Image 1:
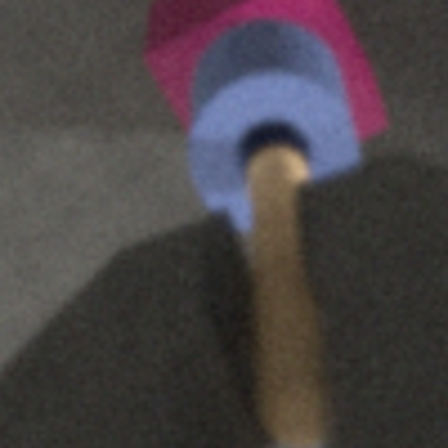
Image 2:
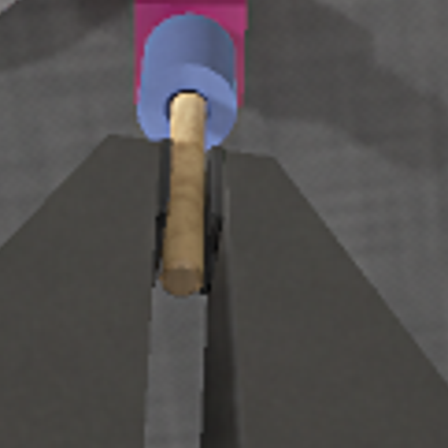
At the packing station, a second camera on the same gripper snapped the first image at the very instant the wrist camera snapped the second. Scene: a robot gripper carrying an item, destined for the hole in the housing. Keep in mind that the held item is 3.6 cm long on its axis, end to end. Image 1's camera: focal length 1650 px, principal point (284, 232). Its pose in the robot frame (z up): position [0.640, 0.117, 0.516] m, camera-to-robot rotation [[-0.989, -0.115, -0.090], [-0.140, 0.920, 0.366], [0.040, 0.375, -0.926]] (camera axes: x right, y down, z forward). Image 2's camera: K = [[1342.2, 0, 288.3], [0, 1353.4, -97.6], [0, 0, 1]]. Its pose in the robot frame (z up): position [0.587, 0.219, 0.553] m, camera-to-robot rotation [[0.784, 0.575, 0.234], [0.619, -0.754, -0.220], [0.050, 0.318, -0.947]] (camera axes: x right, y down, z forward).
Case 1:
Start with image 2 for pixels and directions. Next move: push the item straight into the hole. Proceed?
No. Shift the item 1 mm away from the viewer. Then guide it straight in.
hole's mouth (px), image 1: (273, 155)
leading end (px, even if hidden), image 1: (277, 172)
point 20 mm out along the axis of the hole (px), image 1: (284, 263)
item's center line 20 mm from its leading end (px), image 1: (289, 285)
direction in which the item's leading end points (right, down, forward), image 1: [-0.04, -0.37, 0.93]
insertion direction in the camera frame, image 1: [-0.04, -0.37, 0.93]
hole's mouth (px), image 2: (187, 109)
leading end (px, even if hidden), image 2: (189, 106)
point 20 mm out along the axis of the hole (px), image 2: (183, 195)
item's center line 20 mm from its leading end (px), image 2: (185, 192)
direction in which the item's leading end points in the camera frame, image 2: [-0.05, -0.32, 0.95]
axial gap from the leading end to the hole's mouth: 1 mm
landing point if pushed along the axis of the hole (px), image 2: (189, 102)
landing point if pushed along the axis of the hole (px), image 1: (276, 168)
